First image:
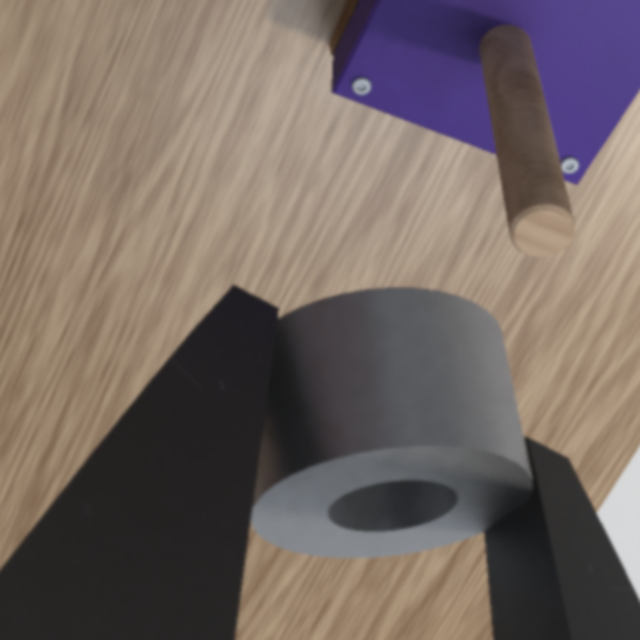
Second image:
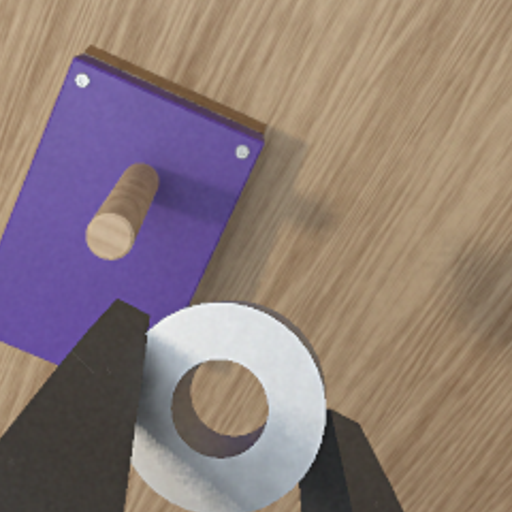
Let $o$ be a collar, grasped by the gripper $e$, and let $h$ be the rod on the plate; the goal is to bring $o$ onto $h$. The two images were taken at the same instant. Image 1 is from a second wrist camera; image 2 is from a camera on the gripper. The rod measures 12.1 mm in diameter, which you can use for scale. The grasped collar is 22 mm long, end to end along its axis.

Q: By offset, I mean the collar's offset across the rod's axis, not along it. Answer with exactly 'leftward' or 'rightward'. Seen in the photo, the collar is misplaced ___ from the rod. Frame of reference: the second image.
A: rightward
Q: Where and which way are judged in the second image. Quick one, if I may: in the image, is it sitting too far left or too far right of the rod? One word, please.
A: right
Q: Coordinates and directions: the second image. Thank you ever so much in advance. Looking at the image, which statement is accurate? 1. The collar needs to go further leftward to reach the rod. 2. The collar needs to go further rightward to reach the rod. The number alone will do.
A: 1
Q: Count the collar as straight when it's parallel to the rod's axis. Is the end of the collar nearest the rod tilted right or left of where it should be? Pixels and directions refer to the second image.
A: right
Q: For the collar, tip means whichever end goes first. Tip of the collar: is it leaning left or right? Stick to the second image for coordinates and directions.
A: Right.
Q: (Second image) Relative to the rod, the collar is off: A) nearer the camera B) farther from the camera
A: B
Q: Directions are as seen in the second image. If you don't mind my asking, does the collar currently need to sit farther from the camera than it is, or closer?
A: closer
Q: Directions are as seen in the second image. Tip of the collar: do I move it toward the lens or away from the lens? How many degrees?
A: Toward the lens, 16°
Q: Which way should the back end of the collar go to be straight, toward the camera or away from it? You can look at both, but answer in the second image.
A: Away from the camera, by 16°.
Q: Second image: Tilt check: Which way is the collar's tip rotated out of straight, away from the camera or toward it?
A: The tip is rotated 16° away from the camera.
